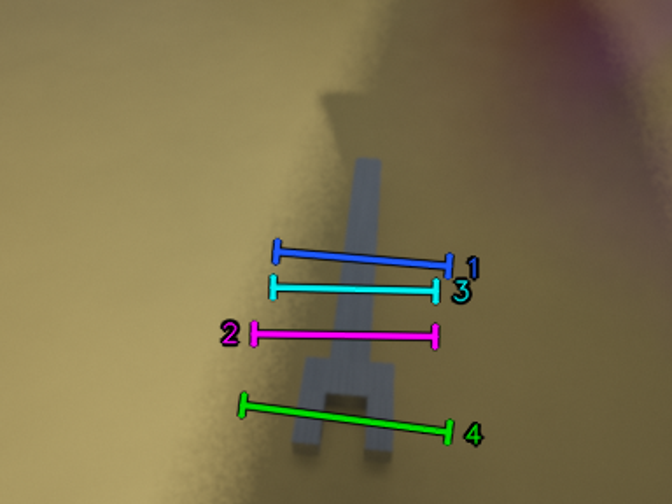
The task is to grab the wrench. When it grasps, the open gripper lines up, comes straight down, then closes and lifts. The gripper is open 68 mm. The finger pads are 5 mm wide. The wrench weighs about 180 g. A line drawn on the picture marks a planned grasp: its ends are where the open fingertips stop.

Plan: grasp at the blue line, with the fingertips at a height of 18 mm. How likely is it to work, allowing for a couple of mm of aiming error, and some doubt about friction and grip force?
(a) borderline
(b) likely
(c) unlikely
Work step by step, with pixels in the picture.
Open fingertips: [276, 251] and [448, 266]
Way in: clear.
Between the pads: nothing. They close 10 mm short of it.
Answer: c
